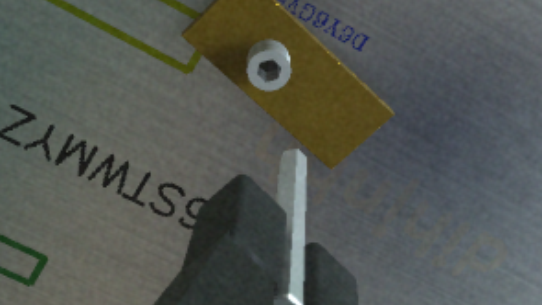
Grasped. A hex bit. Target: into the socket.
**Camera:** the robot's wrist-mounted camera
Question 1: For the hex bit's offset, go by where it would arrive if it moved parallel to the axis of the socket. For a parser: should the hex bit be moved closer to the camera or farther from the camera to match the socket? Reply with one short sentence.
It should be moved closer to the camera.
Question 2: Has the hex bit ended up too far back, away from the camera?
Yes
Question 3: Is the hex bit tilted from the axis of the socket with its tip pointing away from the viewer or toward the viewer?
Away
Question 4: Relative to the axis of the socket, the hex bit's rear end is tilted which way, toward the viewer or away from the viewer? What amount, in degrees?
Toward, 3 deg
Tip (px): (293, 159)
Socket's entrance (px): (269, 70)
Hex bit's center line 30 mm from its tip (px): (286, 260)
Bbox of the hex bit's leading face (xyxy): [280, 147, 306, 171]
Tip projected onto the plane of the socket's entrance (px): (284, 83)
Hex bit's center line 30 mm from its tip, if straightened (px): (306, 267)
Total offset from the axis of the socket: 5 mm
